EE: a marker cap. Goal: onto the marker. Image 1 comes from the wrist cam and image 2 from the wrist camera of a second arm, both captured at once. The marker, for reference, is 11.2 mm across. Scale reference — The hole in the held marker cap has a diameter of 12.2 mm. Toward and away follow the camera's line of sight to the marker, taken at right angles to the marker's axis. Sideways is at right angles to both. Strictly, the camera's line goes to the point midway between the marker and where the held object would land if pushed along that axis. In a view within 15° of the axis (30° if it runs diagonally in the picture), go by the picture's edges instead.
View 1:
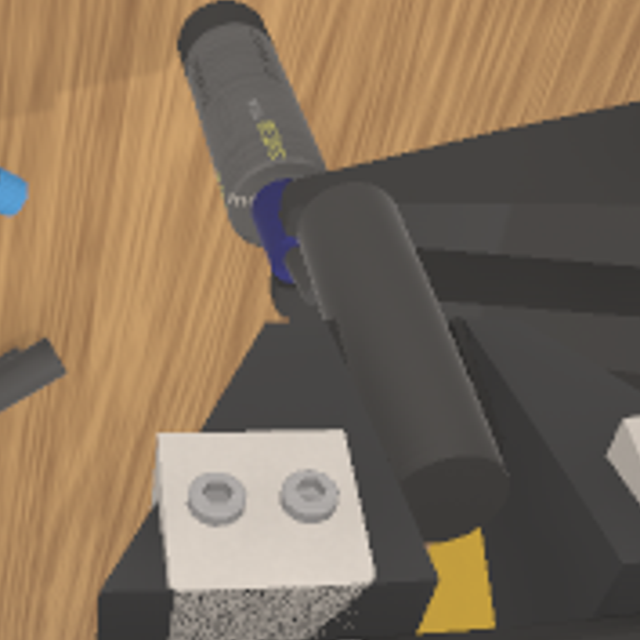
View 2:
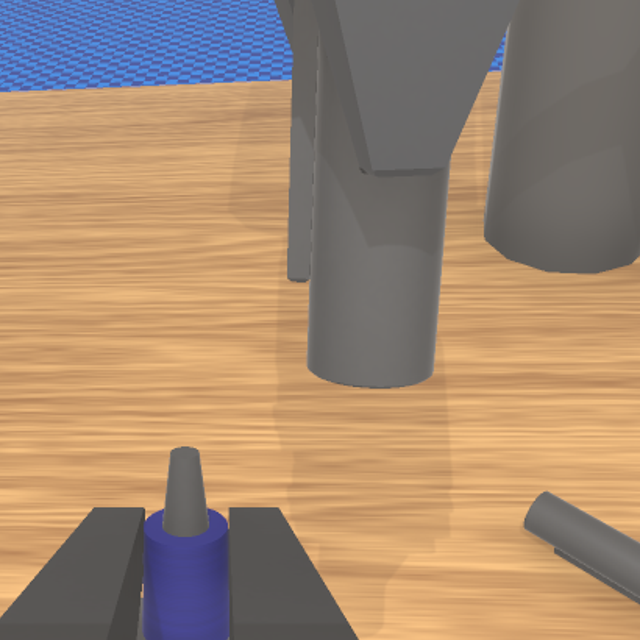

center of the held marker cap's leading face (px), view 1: (347, 224)
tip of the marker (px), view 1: (314, 296)
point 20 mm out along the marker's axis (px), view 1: (345, 387)
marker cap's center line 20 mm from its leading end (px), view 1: (383, 320)
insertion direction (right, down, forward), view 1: [-0.05, -0.59, 0.81]
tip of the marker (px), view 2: (184, 452)
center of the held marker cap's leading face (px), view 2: (369, 369)
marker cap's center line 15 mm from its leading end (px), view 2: (376, 235)
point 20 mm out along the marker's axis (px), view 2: (182, 283)
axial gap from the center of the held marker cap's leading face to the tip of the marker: 10.0 mm
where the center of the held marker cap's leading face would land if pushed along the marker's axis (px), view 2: (364, 450)
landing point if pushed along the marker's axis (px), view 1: (329, 182)
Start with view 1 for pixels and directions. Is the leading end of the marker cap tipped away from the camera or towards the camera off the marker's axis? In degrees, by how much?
1 deg away
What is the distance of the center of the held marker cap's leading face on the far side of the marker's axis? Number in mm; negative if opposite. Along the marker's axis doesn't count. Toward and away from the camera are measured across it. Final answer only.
-19.2
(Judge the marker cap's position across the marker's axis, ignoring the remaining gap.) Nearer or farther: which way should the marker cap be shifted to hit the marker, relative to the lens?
Farther
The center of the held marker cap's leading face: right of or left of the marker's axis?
right
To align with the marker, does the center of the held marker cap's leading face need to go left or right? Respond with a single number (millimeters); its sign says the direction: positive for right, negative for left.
-8.1
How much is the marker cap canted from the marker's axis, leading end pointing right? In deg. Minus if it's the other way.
1
